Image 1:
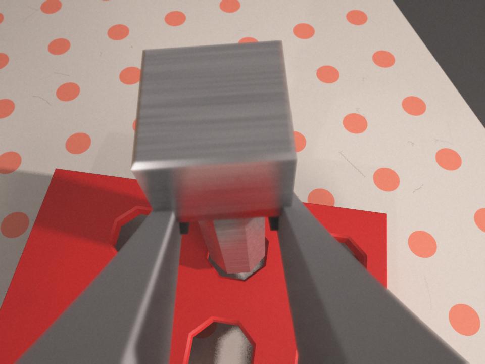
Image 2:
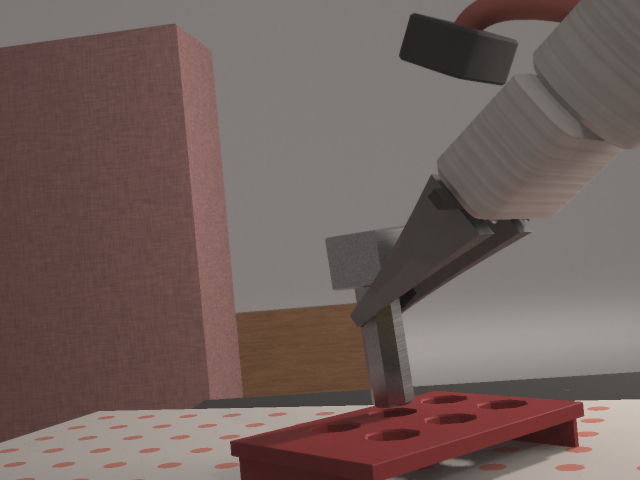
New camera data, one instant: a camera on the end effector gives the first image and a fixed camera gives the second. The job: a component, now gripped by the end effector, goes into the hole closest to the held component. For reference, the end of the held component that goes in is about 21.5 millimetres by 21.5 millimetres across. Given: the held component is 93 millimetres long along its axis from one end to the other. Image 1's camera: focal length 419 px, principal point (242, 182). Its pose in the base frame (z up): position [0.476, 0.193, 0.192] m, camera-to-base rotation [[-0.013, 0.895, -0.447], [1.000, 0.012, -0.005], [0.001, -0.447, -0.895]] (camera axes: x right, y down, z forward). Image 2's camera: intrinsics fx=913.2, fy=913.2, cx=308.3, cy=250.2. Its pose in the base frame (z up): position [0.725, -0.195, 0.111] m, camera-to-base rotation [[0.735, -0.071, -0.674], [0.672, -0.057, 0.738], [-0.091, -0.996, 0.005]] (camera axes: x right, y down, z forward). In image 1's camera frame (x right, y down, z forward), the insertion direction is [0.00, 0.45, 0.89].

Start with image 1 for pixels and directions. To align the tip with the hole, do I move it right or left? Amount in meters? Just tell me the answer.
left, 0.0005 m
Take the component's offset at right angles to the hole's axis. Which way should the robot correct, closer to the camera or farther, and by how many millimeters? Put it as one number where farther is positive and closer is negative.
+1.1 mm
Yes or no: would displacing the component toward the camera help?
No
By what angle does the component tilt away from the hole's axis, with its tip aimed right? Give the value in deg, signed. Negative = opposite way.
3
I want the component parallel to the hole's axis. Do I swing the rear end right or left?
right
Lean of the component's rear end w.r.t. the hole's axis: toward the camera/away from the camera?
away
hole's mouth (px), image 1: (236, 249)
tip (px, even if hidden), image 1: (237, 247)
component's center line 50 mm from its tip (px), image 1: (228, 190)
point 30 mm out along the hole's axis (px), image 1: (235, 223)
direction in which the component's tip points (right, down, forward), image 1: [0.05, 0.48, 0.87]
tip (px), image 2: (393, 403)
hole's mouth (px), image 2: (392, 412)
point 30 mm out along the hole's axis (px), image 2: (387, 356)
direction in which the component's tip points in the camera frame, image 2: [0.15, 0.99, 0.01]
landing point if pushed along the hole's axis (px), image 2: (394, 412)
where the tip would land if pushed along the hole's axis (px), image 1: (237, 251)
